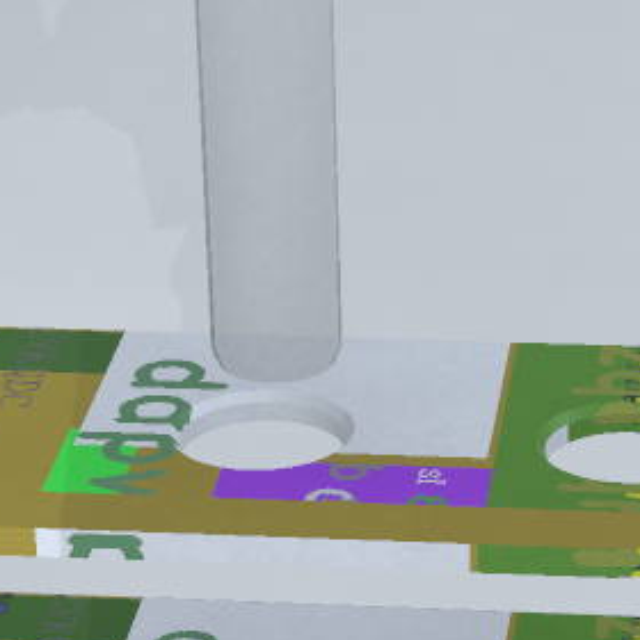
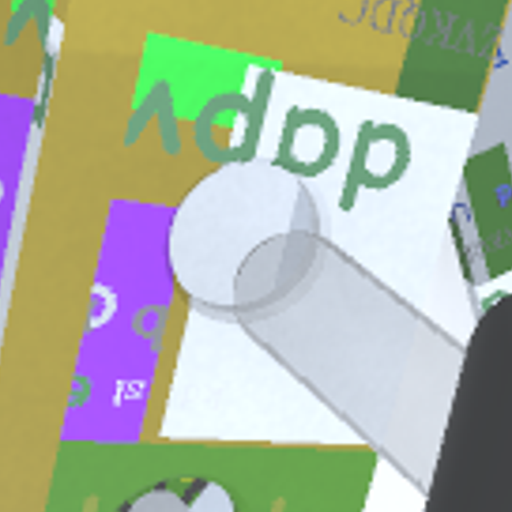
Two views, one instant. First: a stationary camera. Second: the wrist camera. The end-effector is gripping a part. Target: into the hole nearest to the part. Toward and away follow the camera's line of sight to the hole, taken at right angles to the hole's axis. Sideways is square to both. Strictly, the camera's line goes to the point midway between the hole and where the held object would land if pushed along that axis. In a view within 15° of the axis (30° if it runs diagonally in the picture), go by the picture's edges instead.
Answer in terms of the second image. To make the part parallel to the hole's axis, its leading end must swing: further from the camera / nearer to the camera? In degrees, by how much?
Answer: 0°
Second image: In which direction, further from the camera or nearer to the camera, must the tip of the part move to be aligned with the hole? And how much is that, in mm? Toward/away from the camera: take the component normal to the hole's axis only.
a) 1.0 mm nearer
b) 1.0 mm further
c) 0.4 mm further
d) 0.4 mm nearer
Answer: a
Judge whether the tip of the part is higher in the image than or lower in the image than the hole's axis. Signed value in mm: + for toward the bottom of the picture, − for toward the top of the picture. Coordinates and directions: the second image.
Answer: 0.7
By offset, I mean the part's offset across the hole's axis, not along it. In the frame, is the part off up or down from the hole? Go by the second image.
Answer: down
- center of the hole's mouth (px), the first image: [261, 429]
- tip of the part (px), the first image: [277, 358]
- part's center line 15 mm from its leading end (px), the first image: [269, 135]
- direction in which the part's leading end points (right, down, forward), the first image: [0.01, 0.87, 0.49]
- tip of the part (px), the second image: [286, 285]
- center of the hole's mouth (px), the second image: [251, 242]
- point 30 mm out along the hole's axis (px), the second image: [485, 439]
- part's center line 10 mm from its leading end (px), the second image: [360, 347]
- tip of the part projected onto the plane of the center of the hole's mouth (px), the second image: [254, 258]
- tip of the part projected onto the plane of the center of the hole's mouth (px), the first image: [279, 426]
